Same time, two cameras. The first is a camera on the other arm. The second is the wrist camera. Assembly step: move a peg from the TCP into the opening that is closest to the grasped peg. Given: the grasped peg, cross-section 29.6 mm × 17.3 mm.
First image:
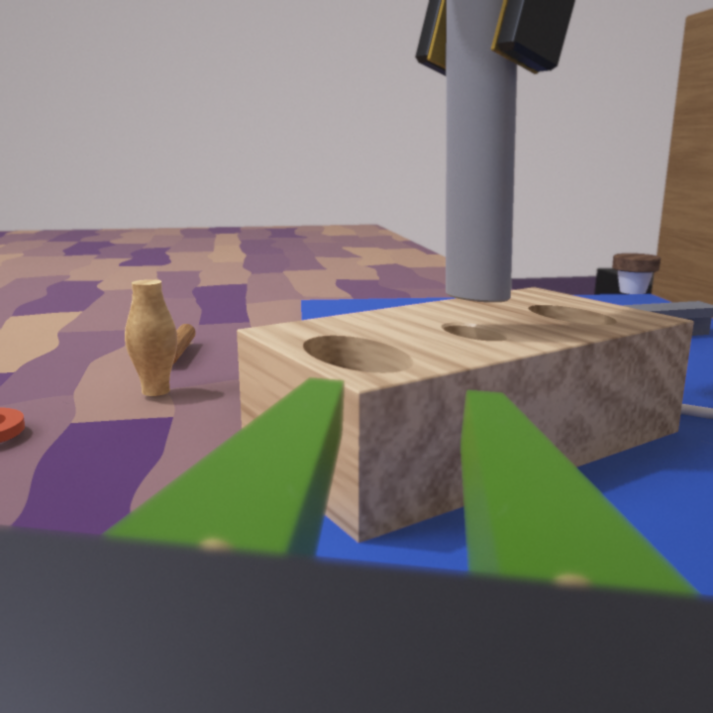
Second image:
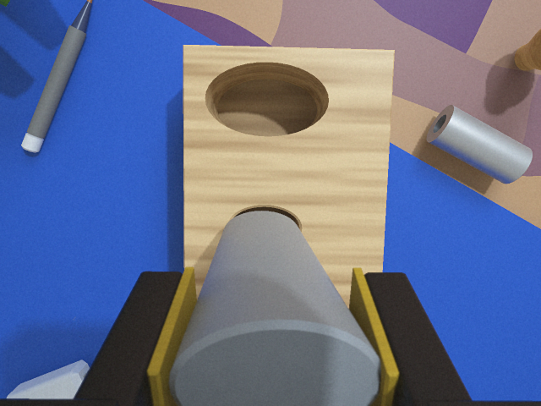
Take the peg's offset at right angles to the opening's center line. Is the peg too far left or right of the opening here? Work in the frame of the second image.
left
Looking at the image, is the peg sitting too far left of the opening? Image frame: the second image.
Yes
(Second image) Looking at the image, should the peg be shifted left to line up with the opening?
No
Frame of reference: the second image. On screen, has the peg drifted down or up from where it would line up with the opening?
Up
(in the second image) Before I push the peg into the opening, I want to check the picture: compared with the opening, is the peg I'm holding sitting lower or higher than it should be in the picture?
higher
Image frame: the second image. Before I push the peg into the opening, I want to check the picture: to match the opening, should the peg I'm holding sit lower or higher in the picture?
lower
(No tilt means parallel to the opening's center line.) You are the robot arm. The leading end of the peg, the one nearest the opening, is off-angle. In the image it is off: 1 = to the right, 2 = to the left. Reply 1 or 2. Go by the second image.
2
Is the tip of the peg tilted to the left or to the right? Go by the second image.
The tip is tilted to the left.
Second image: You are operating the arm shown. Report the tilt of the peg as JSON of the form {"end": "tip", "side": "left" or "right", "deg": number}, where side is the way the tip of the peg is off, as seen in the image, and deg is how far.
{"end": "tip", "side": "left", "deg": 2}
